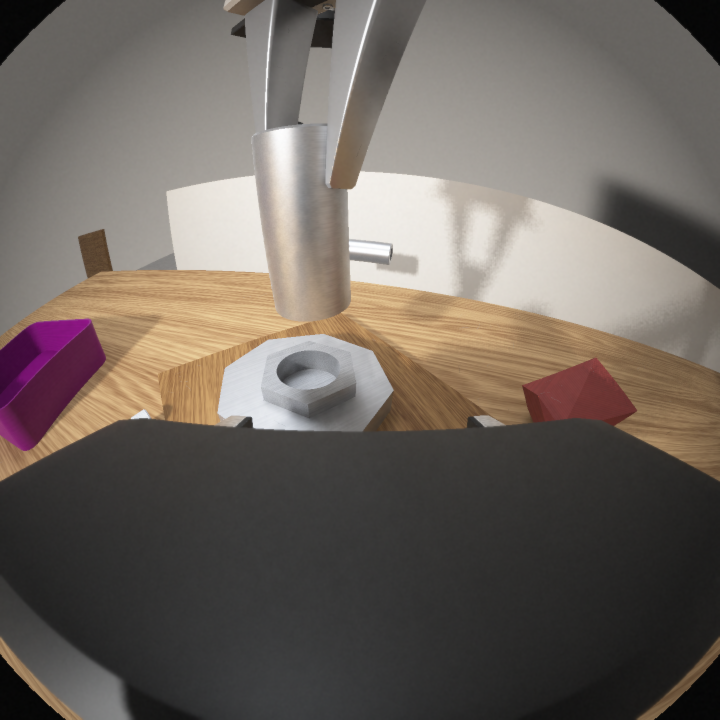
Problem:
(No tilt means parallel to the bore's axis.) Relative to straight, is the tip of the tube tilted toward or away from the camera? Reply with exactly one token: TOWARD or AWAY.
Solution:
AWAY
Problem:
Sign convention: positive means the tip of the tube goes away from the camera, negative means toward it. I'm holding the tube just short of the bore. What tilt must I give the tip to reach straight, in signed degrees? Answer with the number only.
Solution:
-4.3
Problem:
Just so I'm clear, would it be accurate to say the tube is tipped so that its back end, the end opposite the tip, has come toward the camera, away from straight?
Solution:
Yes
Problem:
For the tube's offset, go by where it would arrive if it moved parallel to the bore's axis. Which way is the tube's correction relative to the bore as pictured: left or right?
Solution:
Left
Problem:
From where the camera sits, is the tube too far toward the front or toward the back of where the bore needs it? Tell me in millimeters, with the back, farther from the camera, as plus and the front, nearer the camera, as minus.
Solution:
-5.1 mm
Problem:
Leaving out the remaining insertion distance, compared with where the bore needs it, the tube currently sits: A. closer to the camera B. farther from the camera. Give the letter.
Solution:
A
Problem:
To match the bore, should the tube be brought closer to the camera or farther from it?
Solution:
Farther
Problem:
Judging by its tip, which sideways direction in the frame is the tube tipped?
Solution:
Right
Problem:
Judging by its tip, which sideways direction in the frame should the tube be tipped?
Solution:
Left
